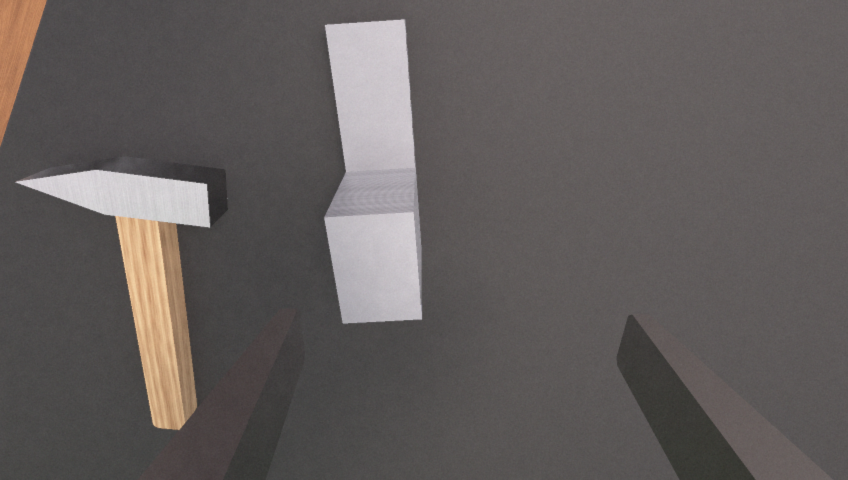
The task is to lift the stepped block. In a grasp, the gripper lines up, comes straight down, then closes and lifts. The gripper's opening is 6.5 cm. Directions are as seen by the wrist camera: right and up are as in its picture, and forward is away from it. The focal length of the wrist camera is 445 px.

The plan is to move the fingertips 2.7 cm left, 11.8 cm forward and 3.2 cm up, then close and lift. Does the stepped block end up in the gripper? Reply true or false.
true

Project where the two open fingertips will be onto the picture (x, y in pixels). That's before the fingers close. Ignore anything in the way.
[313, 210] and [452, 213]

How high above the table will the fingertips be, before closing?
3.5 cm
